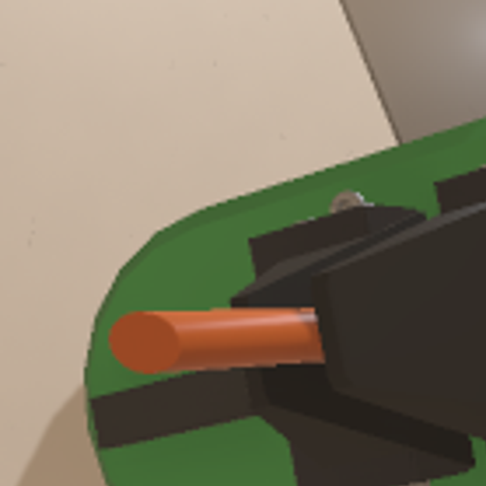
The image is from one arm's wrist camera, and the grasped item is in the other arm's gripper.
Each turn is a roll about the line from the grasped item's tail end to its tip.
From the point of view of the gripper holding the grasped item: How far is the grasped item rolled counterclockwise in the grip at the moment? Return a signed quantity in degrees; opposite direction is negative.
22.2
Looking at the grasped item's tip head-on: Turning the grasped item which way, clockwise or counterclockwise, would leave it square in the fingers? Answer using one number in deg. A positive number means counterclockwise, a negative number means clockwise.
22.2
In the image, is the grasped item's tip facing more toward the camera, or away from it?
toward
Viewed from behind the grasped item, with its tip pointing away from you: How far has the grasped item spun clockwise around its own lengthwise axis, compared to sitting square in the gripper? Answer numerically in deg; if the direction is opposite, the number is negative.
-22.2
